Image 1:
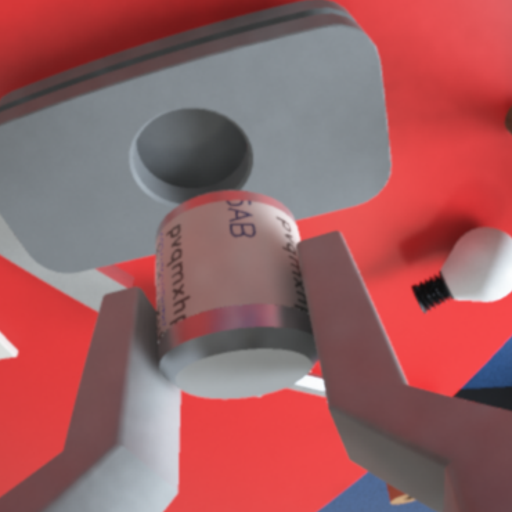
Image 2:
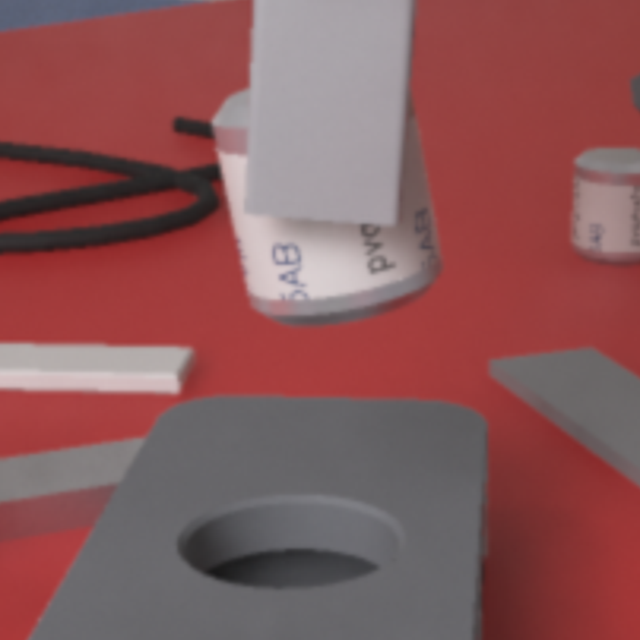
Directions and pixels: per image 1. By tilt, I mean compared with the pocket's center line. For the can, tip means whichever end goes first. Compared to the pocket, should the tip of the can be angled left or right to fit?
Right.
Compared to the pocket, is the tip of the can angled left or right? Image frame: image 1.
Left.
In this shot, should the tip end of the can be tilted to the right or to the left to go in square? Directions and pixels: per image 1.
It should be tilted to the right.
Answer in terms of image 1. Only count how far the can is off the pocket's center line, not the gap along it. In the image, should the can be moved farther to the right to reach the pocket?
No
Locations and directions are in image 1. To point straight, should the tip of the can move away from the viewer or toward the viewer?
away
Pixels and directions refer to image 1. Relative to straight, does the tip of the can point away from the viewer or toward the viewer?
toward
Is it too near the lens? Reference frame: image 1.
Yes
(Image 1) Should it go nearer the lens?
No
